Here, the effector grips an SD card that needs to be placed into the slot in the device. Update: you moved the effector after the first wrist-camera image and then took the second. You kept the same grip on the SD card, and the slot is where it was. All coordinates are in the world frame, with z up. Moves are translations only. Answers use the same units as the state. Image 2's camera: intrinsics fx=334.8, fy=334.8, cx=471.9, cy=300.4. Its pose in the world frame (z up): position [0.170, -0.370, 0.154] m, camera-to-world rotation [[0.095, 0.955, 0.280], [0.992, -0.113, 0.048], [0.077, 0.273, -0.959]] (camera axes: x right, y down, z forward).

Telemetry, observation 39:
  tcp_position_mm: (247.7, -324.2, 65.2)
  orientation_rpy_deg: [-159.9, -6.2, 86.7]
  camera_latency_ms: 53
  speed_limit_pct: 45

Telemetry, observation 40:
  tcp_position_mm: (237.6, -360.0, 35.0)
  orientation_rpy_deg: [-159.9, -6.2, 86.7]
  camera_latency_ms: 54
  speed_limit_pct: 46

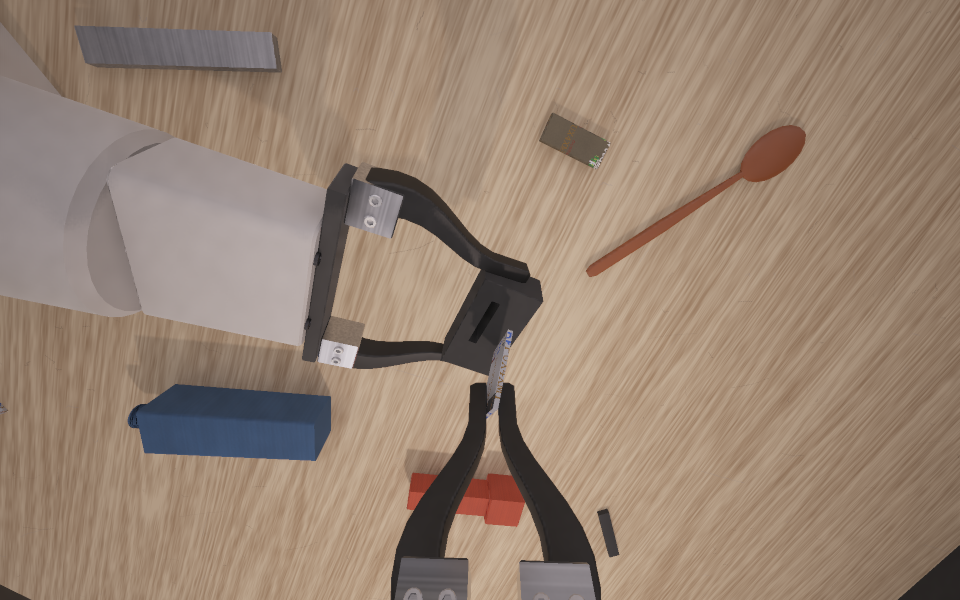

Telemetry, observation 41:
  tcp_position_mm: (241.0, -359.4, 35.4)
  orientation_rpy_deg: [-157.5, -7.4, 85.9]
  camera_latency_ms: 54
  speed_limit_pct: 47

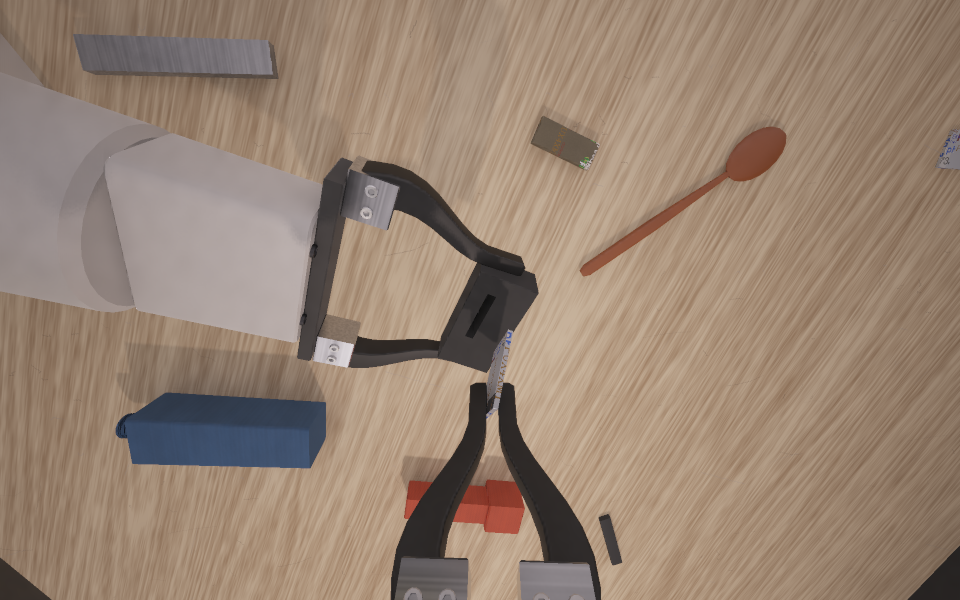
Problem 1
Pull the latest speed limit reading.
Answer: 47%
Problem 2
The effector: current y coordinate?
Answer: -359.4 mm
